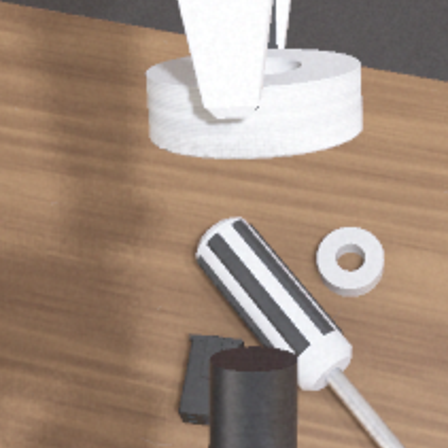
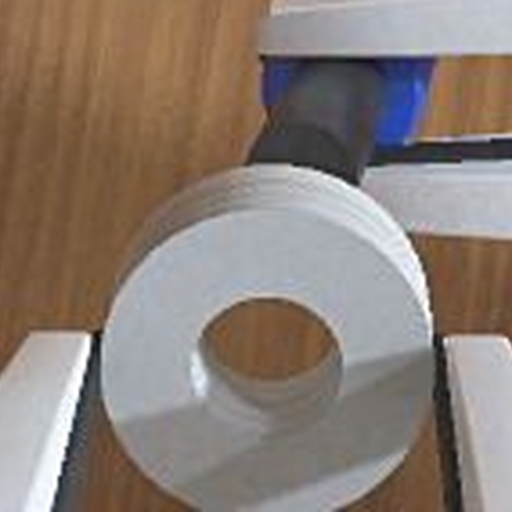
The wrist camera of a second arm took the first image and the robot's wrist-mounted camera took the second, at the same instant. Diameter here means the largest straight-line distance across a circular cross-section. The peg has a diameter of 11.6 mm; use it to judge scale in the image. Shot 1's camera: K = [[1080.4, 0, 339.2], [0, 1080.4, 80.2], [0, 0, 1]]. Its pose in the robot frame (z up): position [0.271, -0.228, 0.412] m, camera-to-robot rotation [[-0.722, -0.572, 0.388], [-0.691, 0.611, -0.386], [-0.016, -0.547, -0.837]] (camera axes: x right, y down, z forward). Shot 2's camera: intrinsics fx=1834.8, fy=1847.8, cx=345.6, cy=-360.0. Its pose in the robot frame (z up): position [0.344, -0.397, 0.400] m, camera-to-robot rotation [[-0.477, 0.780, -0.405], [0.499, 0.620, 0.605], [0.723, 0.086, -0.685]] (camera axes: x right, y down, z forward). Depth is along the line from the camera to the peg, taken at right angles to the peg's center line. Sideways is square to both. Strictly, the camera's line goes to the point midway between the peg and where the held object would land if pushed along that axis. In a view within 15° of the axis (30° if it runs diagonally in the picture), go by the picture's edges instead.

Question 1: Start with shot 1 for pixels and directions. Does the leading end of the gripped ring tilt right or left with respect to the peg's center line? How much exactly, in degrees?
right, 3°

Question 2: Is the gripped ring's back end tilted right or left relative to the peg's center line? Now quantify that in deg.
left, 3°

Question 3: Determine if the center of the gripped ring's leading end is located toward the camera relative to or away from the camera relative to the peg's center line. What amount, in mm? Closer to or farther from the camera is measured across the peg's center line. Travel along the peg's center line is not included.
toward, 2.8 mm

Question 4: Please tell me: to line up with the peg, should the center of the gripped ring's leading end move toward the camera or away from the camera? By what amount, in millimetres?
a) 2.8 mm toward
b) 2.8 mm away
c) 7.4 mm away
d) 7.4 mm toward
b

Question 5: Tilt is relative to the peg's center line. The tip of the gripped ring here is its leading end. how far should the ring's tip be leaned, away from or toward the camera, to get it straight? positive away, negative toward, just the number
-9°

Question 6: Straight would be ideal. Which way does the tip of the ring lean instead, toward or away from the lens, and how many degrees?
Away from the lens, 9°
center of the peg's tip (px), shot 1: (254, 358)
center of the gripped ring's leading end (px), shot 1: (257, 131)
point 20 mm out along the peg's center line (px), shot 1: (256, 206)
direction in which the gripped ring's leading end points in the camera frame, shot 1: [0.03, 0.98, 0.19]
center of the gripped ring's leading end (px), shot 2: (270, 314)
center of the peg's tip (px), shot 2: (300, 177)
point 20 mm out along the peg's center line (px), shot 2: (261, 263)
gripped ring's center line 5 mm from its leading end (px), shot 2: (268, 345)
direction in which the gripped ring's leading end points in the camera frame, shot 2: [-0.01, -0.15, 0.99]
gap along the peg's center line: 30.0 mm
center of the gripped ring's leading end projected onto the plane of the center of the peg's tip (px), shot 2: (327, 177)
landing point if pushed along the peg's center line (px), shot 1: (253, 365)

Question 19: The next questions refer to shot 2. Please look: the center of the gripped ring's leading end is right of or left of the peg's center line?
right

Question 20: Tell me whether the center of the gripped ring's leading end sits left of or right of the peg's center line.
right
